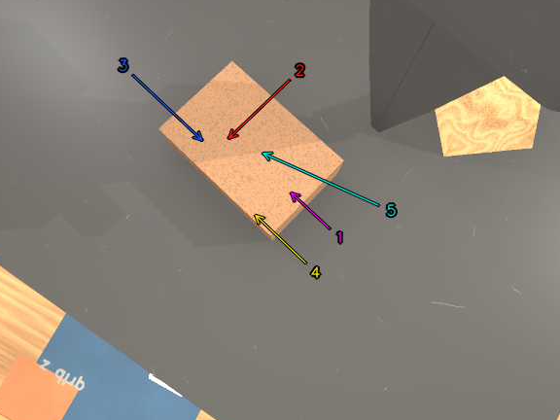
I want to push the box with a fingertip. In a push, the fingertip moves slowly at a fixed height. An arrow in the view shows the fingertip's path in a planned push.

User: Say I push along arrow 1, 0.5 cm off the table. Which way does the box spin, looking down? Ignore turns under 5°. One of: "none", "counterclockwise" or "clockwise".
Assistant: none
